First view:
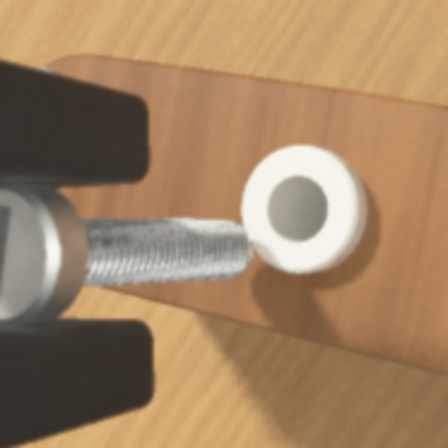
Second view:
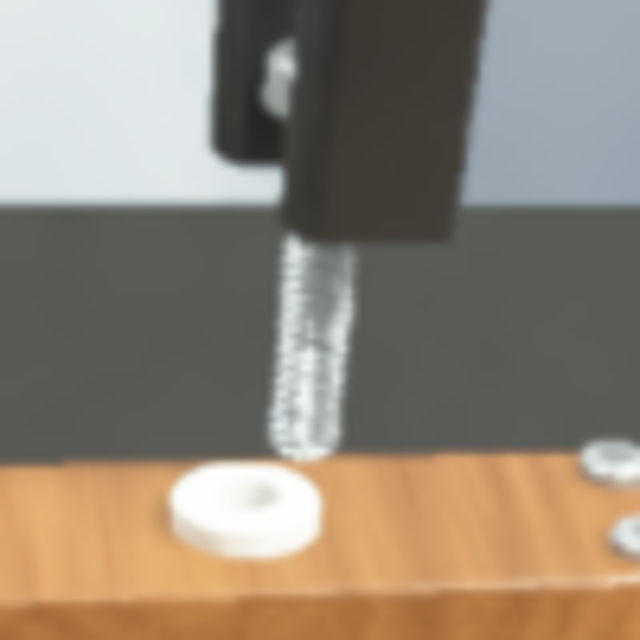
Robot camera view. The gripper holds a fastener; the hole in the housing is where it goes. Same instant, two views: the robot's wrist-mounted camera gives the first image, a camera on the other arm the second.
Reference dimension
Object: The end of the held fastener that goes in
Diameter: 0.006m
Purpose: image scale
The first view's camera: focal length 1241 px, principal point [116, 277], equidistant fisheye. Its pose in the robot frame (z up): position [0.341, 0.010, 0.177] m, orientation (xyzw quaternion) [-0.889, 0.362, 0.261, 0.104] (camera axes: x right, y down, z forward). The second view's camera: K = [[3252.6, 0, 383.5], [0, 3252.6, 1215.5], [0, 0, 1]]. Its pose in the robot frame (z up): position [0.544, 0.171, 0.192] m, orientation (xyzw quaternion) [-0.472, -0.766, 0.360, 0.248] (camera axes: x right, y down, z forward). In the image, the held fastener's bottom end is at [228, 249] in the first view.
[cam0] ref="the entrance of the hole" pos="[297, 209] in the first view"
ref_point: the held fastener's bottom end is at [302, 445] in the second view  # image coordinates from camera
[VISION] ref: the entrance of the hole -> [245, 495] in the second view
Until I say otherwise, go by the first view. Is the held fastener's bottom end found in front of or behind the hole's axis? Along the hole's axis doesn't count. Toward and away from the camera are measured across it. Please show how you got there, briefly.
The first view: tip at [228, 249], hole at [297, 209]
The second view: tip at [302, 445], hole at [245, 495]
Let g be the gap along the axis, d the offset away from the first view's camera, and s the offset downward in the first view
s ≈ 4.5 mm
In the first view it looks 6.5 mm out along the axis: 0.41 g + 0.91 d - 0.04 s = 6.5
In the second view it looks 4.5 mm out along the axis: 0.9 g + 0.11 d + 0.42 s = 4.5
Solving: g = 2.1 mm, d = 6.4 mm
Answer: behind

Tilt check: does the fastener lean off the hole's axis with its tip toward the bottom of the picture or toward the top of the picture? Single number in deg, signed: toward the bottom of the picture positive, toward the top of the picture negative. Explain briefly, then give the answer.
Tip at [228, 249]
30 mm back along its center line: [32, 253]
If it were straight, that would be at [54, 244]
The difference has a component of 11.1 px toward the bottom of the picture
At about 12.4 px/mm, that's 11.1 / 12.4 = 0.9 mm
Its tail end leans asin(0.9 / 30) = 2° that way, so its tip points toward the top of the picture
Answer: -2

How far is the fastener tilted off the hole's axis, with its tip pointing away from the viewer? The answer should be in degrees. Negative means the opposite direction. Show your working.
If it were straight, the fastener would be seen about 27° from end-on
It's seen about 32° from end-on
Its tail end leans 32 - 27 = 5° away from the viewer, so its tip points toward the viewer
Answer: -5

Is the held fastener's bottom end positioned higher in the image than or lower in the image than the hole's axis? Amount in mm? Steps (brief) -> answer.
Tip at [228, 249], hole at [297, 209]
Gap along the axis ≈ 2.1 mm
Pushed straight in, it lands at [237, 249]
Its miss has a component of 44.8 px toward the bottom of the picture
Scale that way ≈ 9.9 px/mm
Offset = 44.8 / 9.9 = 4.5 mm
Answer: 4.5 mm lower
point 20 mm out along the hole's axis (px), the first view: [200, 198]
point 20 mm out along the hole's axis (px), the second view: [248, 275]
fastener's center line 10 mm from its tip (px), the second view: [312, 336]
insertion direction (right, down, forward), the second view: [-0.04, 0.79, 0.62]
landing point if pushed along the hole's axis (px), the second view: [302, 467]
